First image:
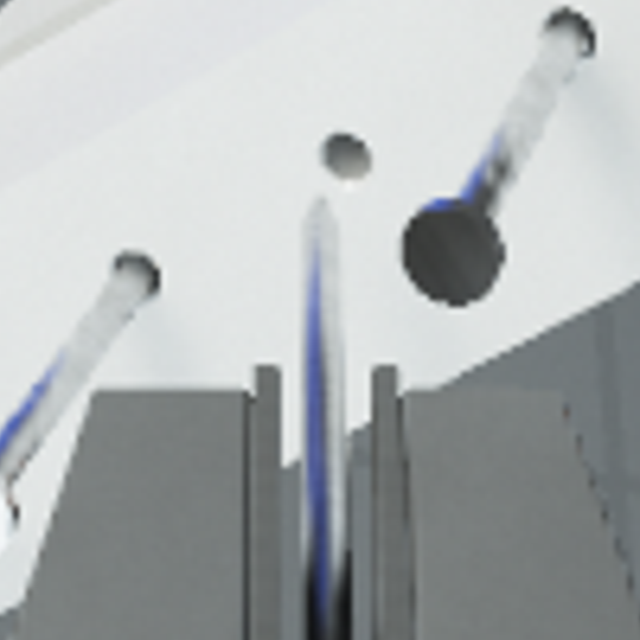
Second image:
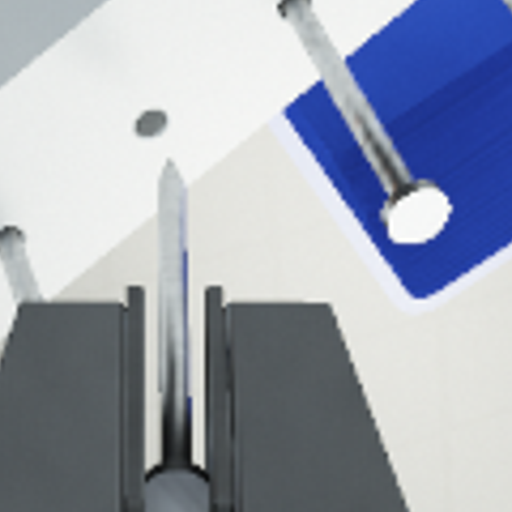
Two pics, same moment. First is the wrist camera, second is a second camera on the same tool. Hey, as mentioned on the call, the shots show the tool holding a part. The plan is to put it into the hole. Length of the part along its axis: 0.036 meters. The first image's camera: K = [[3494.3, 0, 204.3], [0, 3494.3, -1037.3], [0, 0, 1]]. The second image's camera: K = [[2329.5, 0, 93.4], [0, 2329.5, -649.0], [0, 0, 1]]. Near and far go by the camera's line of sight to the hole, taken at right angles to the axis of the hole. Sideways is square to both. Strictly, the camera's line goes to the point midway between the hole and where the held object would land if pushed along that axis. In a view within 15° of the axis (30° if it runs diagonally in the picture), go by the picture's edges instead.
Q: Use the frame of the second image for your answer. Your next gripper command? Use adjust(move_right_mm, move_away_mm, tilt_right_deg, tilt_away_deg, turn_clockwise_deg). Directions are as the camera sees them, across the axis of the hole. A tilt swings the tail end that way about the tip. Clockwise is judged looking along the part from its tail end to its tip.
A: adjust(-0.2, -0.1, 14, 14, 0)
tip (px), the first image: (319, 193)
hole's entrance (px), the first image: (346, 160)
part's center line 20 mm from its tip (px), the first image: (324, 454)
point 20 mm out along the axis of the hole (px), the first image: (225, 349)
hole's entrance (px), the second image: (151, 124)
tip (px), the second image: (170, 158)
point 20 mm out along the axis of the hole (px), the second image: (237, 309)
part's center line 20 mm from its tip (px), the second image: (173, 331)
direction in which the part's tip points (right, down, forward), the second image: [0.02, -0.27, 0.96]
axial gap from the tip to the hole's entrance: 4.0 mm
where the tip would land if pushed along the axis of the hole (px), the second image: (154, 124)
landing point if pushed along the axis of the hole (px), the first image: (341, 158)

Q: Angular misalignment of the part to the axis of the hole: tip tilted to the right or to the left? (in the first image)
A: left

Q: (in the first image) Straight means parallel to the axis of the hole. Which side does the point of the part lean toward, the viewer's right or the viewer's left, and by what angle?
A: The viewer's left, 19°

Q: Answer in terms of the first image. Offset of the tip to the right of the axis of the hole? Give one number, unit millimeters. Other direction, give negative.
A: -0.2
